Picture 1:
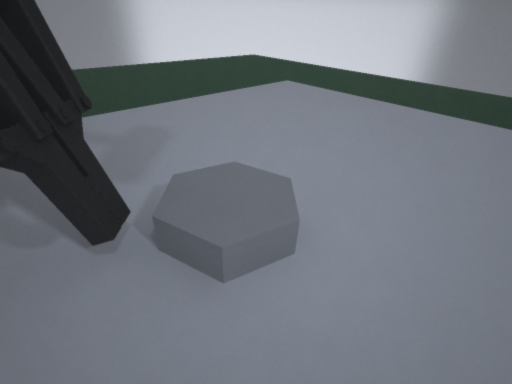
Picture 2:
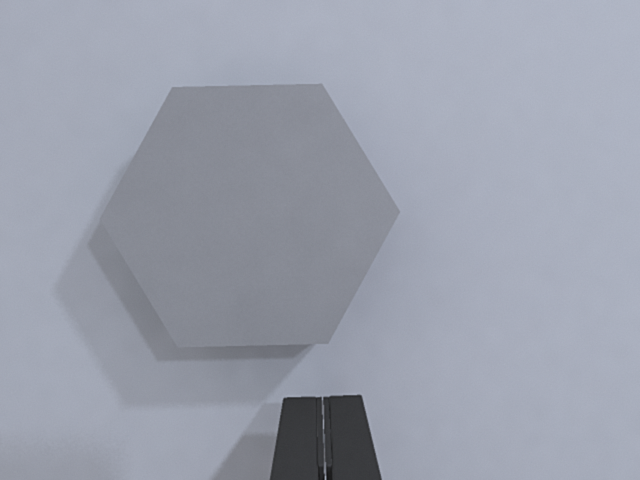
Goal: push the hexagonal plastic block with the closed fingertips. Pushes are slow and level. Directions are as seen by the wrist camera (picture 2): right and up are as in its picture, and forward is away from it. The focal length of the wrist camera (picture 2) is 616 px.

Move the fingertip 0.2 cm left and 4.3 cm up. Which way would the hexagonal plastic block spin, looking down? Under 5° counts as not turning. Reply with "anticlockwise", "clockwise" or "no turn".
anticlockwise

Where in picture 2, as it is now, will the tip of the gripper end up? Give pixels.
[314, 237]

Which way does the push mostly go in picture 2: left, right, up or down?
up
